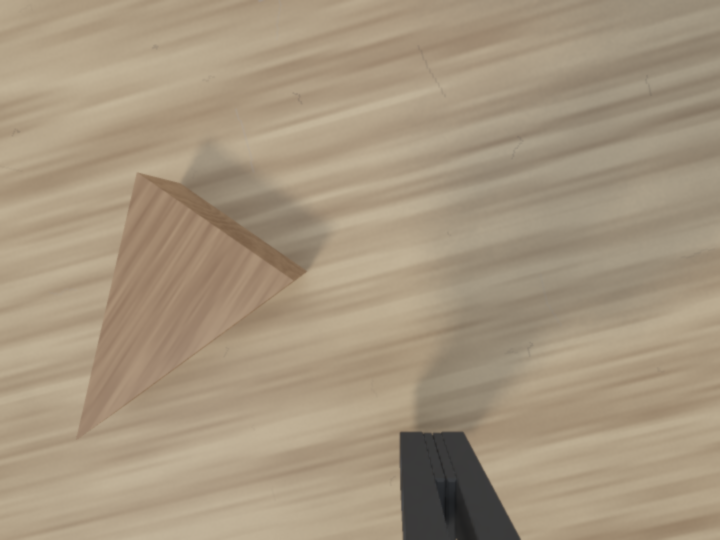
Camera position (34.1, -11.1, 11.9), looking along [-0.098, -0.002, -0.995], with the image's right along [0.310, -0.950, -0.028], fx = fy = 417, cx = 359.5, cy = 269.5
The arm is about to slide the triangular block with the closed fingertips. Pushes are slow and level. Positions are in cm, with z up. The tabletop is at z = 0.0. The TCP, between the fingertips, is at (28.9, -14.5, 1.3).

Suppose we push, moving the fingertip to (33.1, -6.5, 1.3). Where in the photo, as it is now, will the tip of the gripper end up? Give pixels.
(187, 211)

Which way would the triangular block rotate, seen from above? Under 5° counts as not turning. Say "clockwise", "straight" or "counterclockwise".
counterclockwise

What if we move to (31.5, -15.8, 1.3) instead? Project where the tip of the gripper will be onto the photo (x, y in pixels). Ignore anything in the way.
(511, 383)
